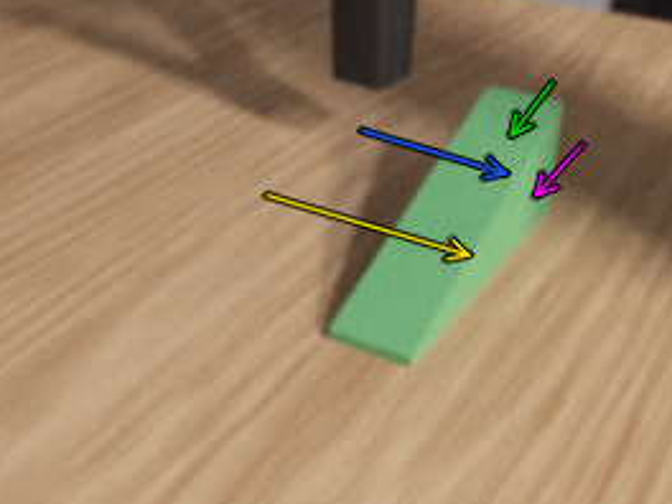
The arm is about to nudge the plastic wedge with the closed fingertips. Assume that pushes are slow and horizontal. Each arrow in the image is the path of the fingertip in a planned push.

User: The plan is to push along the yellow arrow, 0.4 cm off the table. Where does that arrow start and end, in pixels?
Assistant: From [266, 195] to [468, 255]

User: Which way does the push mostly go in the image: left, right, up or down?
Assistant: right

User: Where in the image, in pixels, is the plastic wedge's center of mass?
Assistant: [472, 210]

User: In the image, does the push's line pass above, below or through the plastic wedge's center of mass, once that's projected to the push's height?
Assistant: Below it

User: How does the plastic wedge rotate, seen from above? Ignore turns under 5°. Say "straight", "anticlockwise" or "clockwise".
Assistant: anticlockwise
